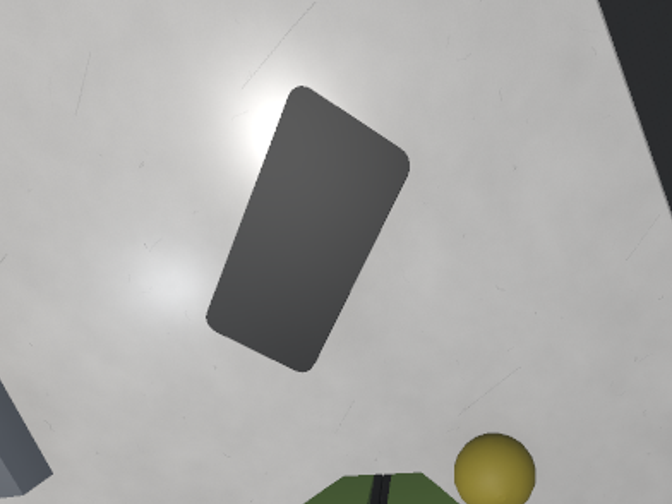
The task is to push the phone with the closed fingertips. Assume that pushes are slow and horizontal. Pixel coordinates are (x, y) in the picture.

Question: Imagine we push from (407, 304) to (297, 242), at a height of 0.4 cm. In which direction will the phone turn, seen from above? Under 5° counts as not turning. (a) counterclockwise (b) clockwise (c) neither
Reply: c
